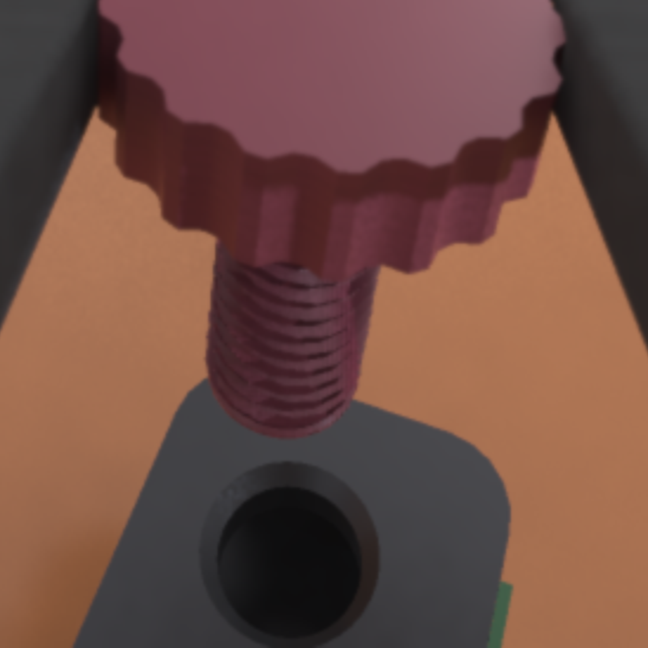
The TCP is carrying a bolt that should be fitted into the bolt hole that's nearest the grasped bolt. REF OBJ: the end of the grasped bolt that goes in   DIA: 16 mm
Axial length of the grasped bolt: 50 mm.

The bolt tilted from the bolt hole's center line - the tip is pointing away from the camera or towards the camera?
Towards
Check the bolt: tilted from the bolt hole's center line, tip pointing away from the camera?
No
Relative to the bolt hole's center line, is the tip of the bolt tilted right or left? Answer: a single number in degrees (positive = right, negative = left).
-5
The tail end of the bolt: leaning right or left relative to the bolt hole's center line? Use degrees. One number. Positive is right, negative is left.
5
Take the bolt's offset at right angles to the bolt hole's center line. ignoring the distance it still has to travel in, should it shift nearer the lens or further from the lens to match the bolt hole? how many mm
nearer the lens, 1 mm
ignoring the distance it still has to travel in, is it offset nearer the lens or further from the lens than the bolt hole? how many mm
further from the lens, 1 mm
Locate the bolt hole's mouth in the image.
(289,550)
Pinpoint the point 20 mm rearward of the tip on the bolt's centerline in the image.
(299,239)
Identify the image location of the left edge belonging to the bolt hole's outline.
(216,547)
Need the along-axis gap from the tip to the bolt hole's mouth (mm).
34
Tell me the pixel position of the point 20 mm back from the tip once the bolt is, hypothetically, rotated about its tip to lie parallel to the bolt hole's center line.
(281,245)
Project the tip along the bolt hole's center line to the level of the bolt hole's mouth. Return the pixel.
(281,537)
